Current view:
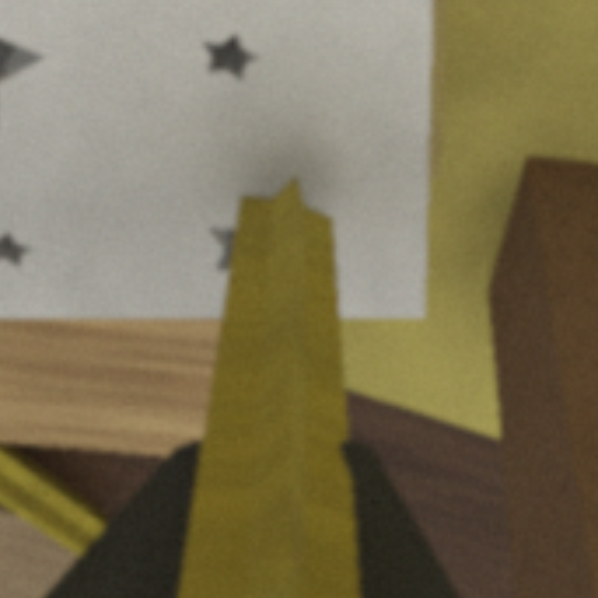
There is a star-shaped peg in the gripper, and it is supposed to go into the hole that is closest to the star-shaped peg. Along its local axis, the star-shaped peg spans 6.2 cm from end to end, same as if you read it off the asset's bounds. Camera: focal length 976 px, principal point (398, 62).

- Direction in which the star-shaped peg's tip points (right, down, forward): [-0.09, -0.27, 0.96]
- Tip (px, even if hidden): (283, 219)
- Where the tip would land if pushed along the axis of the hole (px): (285, 200)
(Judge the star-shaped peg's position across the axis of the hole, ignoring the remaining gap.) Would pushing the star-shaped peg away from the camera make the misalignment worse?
No
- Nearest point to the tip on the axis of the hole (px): (251, 268)
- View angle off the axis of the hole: 48.1°
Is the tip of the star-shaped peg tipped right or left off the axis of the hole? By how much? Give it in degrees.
Left, 1.7°
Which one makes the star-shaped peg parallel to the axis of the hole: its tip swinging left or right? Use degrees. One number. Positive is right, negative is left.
1.7
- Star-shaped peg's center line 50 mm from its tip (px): (269, 509)
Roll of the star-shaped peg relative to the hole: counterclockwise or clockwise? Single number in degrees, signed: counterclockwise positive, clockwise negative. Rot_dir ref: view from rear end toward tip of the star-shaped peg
0.0
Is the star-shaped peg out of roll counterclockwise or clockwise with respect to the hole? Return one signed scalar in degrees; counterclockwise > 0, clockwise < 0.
0.0
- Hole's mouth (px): (254, 249)
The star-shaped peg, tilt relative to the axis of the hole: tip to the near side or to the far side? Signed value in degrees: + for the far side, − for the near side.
21.4
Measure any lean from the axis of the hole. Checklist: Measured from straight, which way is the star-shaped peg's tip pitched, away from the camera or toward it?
The tip is pitched 21.4° away from the camera.
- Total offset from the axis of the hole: 10.2 mm
